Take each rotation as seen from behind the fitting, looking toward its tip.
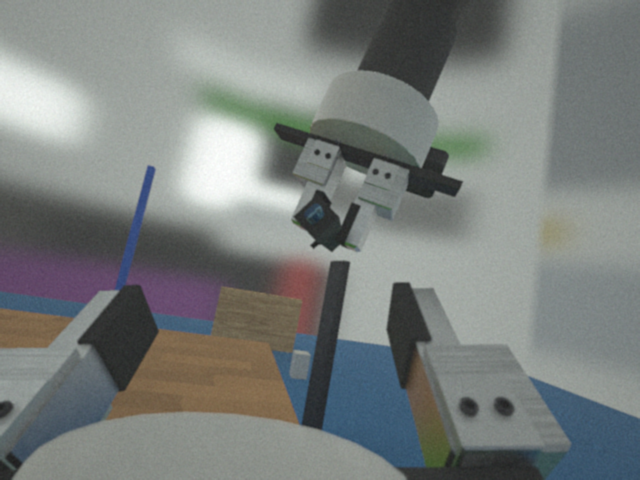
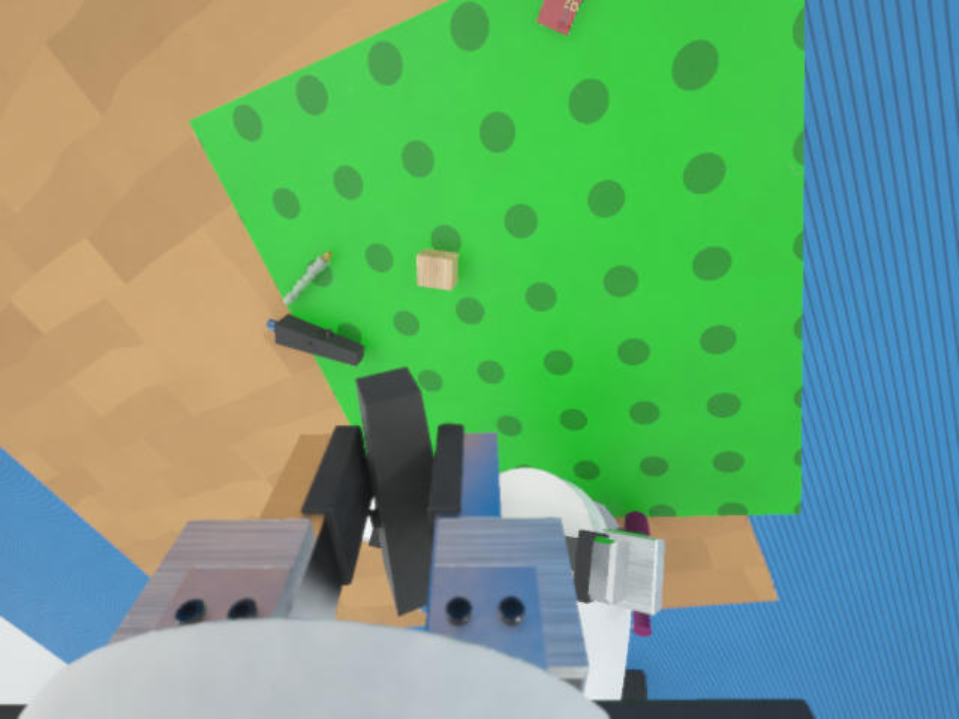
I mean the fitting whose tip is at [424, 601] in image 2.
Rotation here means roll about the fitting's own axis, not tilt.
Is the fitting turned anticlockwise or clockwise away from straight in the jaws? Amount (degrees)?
Anticlockwise, 23°
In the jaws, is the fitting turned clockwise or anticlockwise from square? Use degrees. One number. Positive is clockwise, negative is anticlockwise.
-23
